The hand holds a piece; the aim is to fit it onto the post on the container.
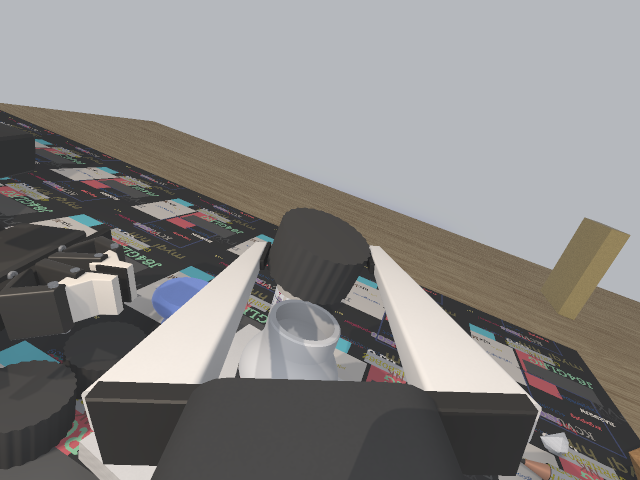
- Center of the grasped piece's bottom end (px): (309, 272)
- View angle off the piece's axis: 55°
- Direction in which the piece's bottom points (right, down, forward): [-0.37, 0.79, 0.48]
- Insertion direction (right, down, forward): [-0.29, 0.90, 0.33]
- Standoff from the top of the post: 31.2 mm
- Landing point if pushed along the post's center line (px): (294, 316)

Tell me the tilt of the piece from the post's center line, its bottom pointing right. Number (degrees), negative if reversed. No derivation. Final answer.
-7

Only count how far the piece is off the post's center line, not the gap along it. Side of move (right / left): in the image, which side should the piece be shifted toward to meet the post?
Right

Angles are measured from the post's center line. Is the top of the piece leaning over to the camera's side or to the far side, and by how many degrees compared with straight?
To the camera's side, 10 degrees.

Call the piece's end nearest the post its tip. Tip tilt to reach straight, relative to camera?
10° toward the camera.
